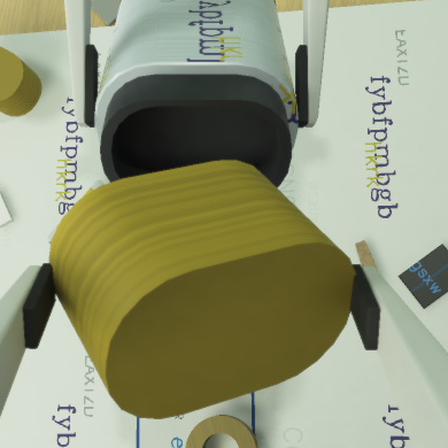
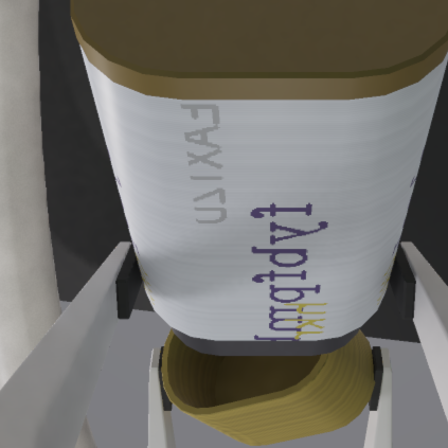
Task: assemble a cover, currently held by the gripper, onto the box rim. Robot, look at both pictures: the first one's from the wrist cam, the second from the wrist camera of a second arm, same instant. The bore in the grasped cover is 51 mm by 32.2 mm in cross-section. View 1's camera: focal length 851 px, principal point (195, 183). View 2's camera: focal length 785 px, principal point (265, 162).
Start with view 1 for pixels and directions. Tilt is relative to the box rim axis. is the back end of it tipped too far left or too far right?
right

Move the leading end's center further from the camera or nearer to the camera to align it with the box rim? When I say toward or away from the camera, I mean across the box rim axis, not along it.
Nearer

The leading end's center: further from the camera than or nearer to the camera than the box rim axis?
Further

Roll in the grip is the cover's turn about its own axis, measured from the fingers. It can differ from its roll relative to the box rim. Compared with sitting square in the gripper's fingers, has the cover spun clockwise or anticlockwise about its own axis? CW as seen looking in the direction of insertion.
Clockwise

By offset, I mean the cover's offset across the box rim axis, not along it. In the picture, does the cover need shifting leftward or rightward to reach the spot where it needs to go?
It needs shifting rightward.

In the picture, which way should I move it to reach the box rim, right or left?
right

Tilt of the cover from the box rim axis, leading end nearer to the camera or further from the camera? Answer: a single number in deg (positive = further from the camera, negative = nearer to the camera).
0

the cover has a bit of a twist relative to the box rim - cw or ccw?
cw

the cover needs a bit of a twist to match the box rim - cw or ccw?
ccw

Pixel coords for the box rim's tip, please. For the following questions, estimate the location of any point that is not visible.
(195, 153)

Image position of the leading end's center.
(166, 238)

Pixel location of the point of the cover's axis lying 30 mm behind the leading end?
(227, 318)

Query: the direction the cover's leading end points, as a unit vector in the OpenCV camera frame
[-0.44, -0.49, 0.76]

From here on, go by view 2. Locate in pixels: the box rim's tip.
(265, 296)

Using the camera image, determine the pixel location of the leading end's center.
(243, 344)

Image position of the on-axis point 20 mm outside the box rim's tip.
(265, 330)

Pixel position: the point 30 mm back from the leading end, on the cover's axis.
(287, 376)

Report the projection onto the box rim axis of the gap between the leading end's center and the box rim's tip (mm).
34.8 mm

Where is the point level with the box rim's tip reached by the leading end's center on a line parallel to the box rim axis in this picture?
(239, 287)

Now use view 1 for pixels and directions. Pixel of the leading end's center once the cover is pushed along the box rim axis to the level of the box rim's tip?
(171, 162)

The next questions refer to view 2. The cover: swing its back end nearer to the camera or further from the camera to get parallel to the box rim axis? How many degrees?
Nearer, 1°
